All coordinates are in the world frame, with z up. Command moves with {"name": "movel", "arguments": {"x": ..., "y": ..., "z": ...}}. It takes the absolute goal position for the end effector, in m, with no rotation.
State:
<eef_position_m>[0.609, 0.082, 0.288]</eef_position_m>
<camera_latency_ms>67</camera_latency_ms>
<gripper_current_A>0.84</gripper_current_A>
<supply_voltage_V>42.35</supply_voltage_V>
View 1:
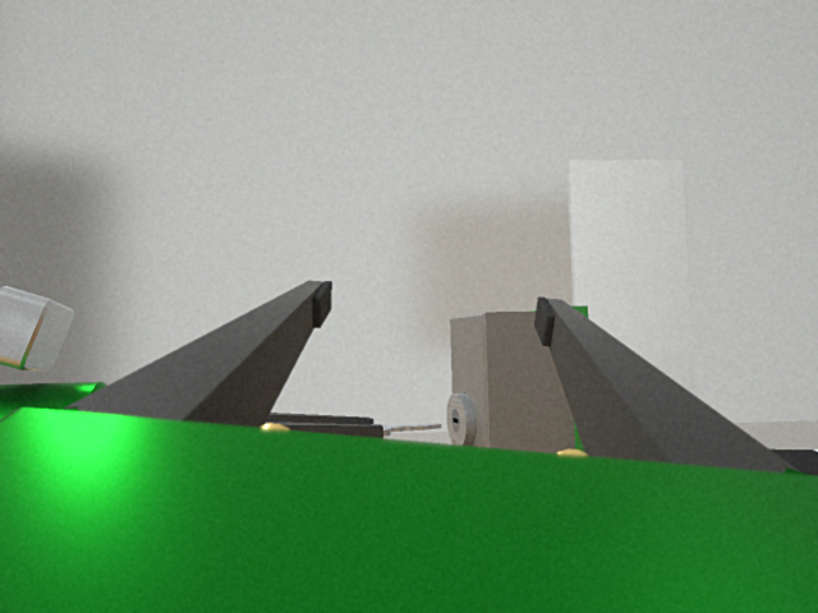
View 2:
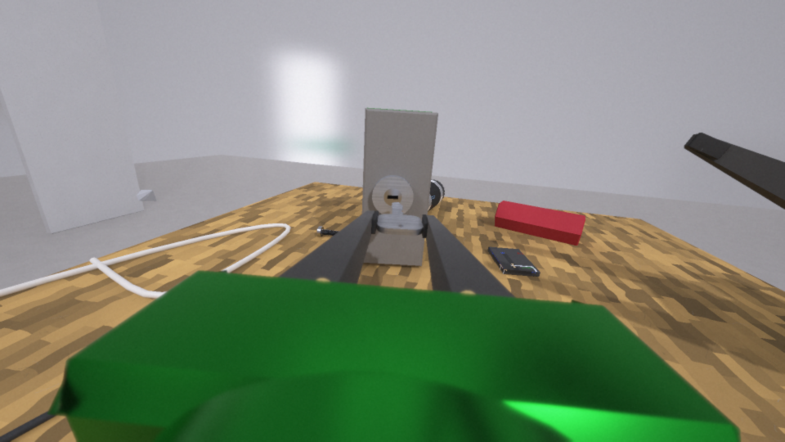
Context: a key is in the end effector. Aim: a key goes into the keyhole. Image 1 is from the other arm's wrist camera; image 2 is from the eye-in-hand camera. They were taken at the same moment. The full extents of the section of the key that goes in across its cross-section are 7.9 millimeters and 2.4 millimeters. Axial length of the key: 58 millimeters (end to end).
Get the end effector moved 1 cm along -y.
{"name": "movel", "arguments": {"x": 0.609, "y": 0.072, "z": 0.288}}
